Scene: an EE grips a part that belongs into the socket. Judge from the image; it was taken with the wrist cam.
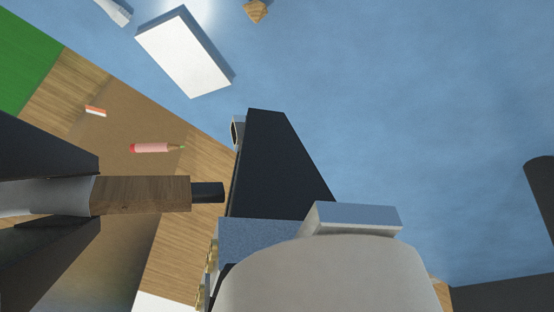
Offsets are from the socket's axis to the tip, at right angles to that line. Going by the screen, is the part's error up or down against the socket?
The error is down on the screen.

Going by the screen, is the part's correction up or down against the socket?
The correction is up on the screen.

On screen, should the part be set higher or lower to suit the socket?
higher

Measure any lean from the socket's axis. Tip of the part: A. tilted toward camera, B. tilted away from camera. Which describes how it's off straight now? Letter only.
A

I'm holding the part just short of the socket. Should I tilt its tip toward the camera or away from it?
Away from the camera.

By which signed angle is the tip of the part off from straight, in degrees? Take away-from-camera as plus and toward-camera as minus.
-4°

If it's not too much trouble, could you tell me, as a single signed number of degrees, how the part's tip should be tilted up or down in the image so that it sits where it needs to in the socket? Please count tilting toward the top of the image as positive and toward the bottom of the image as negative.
+2°

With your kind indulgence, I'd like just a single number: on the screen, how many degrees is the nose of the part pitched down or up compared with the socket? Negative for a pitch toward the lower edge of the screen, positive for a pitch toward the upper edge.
-2°

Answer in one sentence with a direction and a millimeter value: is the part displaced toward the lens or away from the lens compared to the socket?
It is displaced 23.4 mm toward the lens.
